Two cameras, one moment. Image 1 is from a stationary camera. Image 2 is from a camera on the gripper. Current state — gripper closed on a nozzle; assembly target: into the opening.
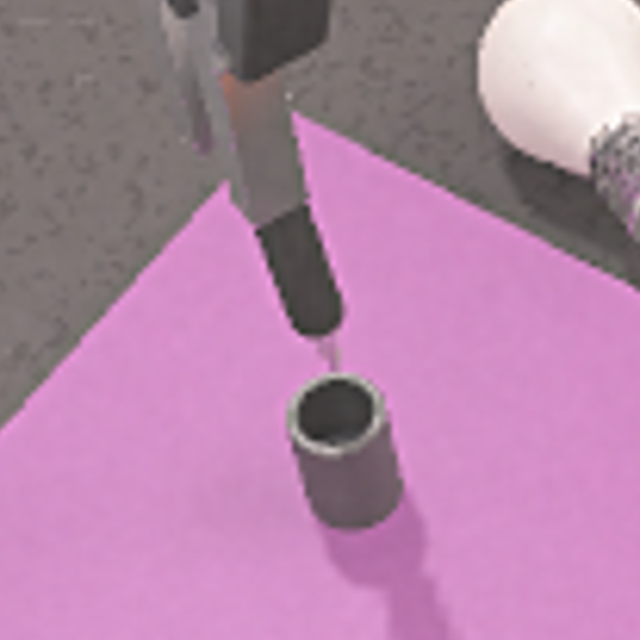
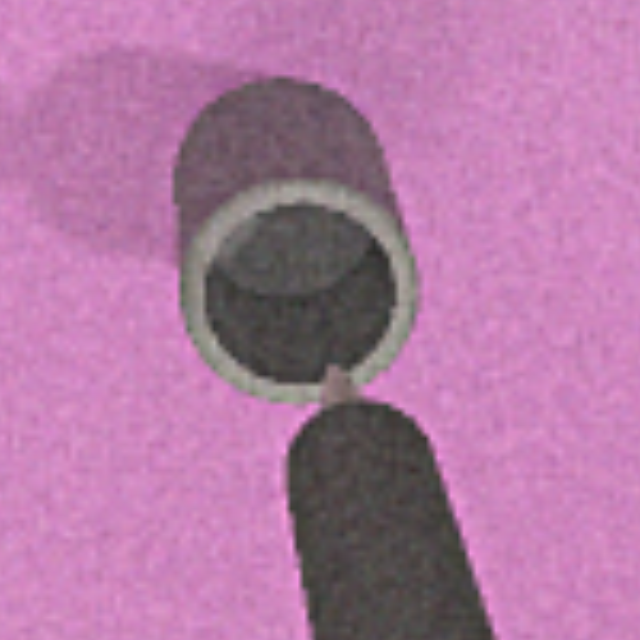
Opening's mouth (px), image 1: (335, 412)
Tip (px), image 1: (338, 372)
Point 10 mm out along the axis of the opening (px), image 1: (326, 377)
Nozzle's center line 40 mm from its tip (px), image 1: (285, 229)
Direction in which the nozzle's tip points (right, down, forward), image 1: [0.11, 0.49, 0.86]
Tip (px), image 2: (334, 373)
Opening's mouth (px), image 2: (299, 294)
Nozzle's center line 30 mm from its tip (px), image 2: (383, 565)
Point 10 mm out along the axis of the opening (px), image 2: (309, 353)
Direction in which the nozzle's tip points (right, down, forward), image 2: [-0.01, -0.13, 0.99]
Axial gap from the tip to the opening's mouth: 7 mm
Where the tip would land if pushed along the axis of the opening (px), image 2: (327, 333)
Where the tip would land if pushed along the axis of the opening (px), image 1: (343, 395)
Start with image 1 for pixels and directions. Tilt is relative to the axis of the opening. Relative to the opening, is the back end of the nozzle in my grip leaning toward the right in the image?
No
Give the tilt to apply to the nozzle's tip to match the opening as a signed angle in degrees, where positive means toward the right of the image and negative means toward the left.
-3.5°
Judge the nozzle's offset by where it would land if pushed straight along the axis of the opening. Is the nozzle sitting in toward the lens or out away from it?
out
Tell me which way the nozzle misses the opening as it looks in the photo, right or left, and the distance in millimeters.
Right, 2 millimeters
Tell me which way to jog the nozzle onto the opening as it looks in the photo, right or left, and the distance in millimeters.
Left, 2 millimeters
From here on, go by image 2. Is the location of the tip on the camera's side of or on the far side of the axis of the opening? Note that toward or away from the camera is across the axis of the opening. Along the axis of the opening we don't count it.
Far side
